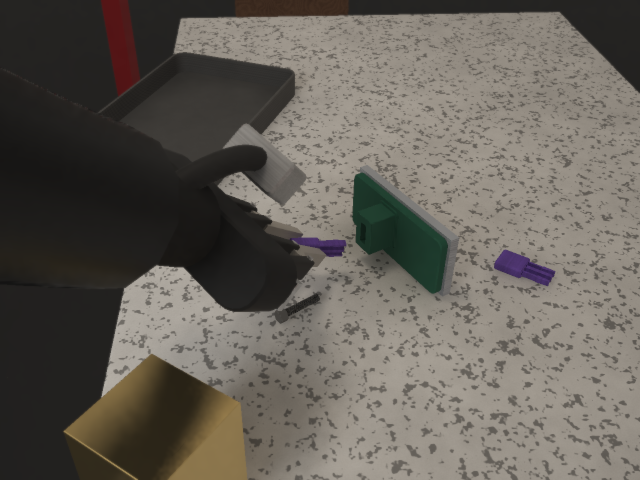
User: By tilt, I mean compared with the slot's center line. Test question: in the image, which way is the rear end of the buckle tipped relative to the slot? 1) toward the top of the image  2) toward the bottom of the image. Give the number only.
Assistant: 1
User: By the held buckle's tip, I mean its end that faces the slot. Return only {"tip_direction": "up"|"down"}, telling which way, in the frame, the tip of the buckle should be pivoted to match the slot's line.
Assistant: {"tip_direction": "up"}
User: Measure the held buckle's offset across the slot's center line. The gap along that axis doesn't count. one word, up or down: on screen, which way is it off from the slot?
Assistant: down
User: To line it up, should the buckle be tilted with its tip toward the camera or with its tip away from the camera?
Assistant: Tilt it 8.2° with its tip away from the camera.
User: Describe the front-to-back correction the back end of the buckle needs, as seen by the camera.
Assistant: Leaning toward the camera
